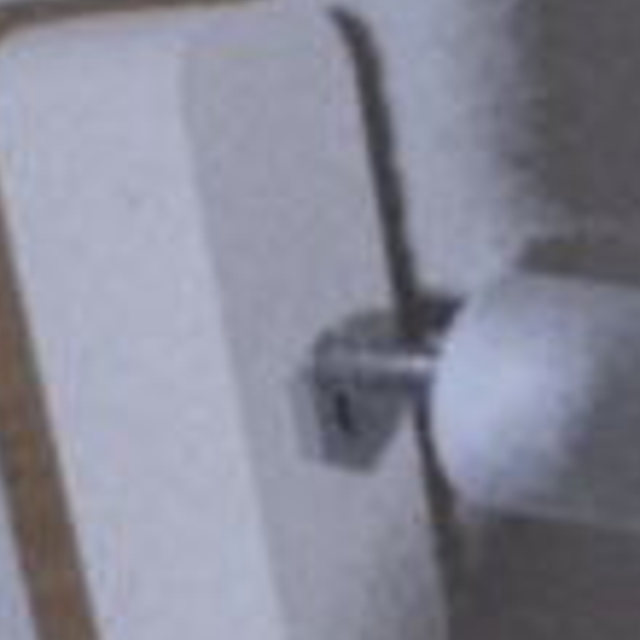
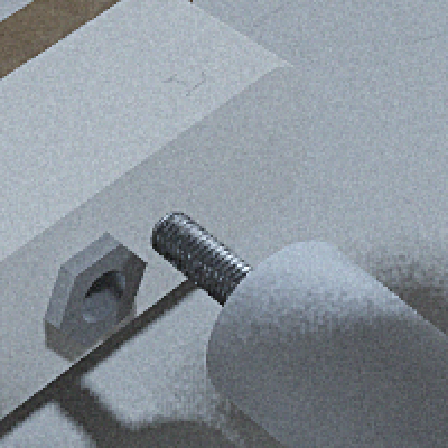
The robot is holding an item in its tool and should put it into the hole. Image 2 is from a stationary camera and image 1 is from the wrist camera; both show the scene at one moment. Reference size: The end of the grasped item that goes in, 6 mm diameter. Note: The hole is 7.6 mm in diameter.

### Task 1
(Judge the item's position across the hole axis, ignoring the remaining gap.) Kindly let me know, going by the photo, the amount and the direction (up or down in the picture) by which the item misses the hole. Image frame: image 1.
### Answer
Up, 4.1 mm
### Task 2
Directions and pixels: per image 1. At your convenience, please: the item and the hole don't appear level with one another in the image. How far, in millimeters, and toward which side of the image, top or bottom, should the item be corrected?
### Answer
Toward the bottom, 4.1 mm
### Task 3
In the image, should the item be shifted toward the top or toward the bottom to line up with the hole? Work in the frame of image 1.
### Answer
Toward the bottom
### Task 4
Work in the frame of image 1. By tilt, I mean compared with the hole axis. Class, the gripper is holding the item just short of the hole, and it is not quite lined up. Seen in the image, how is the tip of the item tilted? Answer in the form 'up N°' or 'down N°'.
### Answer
up 6.8°
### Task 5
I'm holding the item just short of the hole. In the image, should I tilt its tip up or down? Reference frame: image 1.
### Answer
Down
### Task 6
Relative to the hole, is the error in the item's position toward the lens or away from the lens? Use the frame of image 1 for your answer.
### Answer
Toward the lens
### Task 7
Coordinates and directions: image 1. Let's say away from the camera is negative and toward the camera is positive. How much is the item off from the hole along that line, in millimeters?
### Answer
+11.5 mm
